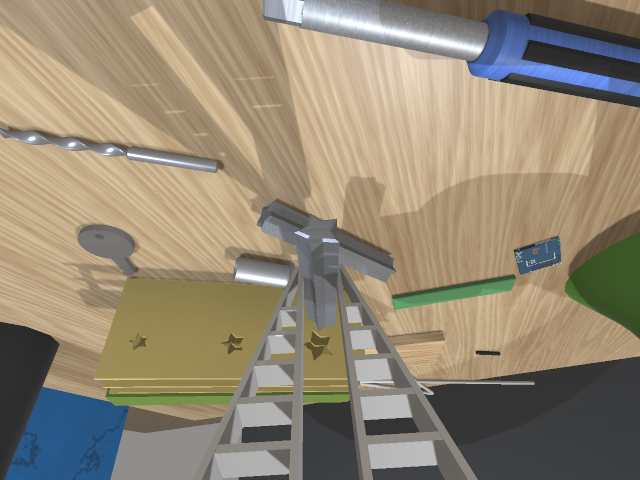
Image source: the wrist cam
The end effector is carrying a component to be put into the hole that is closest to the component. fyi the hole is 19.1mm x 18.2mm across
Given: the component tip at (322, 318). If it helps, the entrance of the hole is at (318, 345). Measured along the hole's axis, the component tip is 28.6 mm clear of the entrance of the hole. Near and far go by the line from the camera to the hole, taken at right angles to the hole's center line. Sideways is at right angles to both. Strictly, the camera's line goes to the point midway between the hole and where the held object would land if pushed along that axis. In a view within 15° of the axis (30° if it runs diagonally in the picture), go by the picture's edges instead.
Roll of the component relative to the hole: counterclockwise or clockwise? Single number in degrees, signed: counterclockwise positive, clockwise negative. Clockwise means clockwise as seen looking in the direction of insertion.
0
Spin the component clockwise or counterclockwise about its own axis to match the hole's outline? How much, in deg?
0°
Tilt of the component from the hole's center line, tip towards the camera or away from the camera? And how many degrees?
away, 11°
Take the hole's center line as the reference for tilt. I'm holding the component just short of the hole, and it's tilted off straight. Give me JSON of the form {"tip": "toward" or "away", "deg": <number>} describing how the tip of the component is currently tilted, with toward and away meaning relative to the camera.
{"tip": "away", "deg": 11}
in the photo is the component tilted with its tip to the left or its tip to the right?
right
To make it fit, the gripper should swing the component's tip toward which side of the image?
Left
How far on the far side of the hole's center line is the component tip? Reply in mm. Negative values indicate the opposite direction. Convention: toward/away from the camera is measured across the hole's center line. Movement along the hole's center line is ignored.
1
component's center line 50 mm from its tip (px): (320, 277)
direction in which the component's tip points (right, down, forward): [0.02, 0.53, 0.84]
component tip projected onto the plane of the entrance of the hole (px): (312, 338)
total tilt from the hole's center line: 15°
